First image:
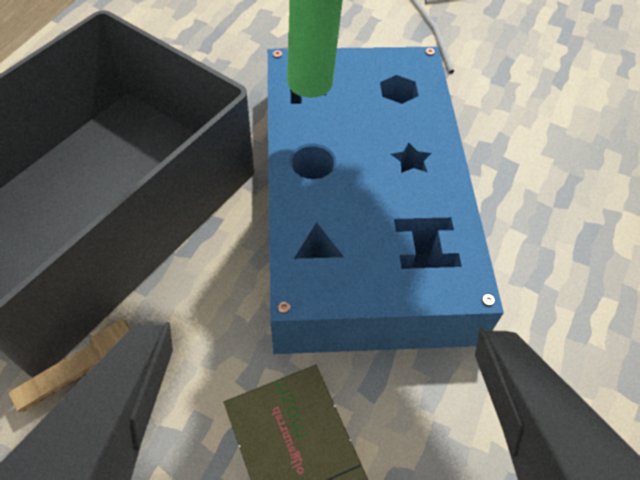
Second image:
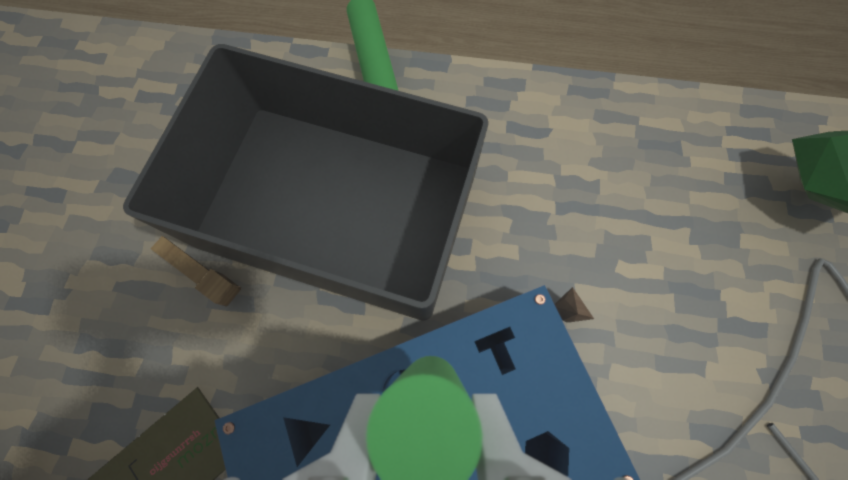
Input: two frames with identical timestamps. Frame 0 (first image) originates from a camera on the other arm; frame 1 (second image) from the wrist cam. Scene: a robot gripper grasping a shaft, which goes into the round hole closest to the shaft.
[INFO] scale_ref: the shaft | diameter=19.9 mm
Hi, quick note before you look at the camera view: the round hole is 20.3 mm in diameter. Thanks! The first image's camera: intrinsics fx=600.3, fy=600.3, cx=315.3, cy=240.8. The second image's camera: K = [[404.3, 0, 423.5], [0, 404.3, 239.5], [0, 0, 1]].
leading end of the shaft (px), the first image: (309, 80)
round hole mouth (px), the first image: (312, 161)
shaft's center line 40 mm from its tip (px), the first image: (315, 1)
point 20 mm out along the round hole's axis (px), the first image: (313, 131)
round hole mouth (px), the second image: (404, 393)
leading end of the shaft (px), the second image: (430, 384)
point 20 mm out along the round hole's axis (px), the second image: (402, 397)
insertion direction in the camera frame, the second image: [0.01, 0.29, 0.96]
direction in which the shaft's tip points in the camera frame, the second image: [0.03, 0.24, 0.97]
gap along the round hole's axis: 3.75 cm
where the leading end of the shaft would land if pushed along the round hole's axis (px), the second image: (430, 379)
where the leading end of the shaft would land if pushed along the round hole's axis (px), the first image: (308, 140)
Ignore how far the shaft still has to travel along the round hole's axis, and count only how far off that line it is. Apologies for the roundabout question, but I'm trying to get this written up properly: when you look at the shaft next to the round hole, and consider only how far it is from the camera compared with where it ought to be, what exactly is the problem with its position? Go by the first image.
It's too far from the camera
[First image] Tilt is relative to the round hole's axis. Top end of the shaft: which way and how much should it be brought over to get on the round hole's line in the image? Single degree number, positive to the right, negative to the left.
-2°
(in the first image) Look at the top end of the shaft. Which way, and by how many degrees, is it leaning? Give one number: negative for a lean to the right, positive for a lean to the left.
-2°
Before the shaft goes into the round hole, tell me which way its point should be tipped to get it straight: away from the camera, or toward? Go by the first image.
Toward
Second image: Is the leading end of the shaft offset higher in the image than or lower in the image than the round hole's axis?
higher
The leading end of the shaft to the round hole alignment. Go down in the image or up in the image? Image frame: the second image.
down
